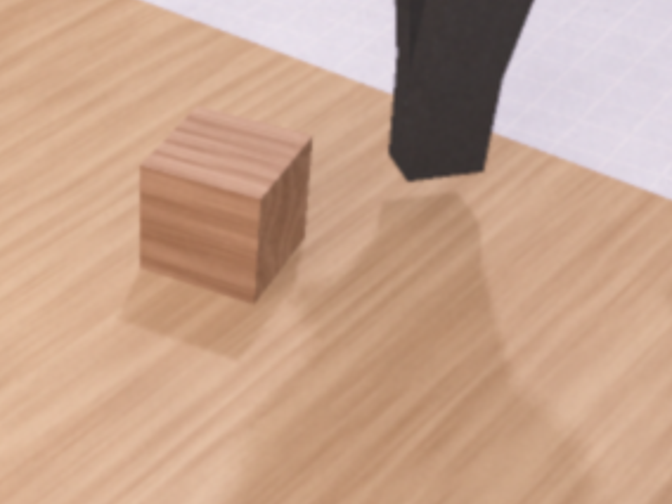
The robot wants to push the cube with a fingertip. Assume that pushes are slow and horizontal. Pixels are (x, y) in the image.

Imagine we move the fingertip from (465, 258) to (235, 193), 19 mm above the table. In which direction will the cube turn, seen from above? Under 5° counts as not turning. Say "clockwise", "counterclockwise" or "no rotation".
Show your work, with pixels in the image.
In the image, it goes mostly left.
The center of mass is at (225, 202). Projected to the push's height, it's at (225, 190).
The push's line passes through the center of mass.
Pushing left, through the center of mass, slides it with almost no turn.
Answer: no rotation
